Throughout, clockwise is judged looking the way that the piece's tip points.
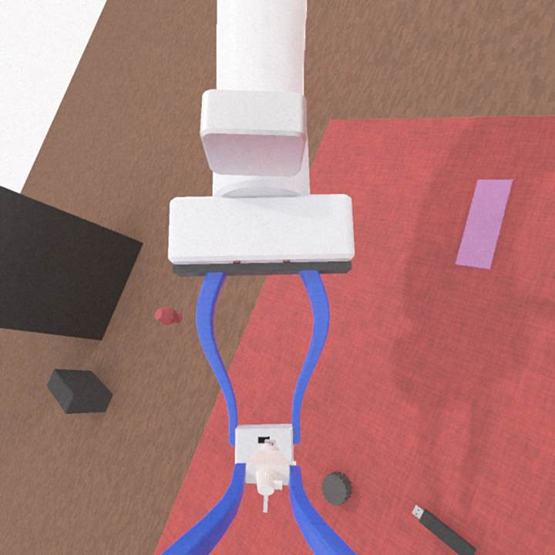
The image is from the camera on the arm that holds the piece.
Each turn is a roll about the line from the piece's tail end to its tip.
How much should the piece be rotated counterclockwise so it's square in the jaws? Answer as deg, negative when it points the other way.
0
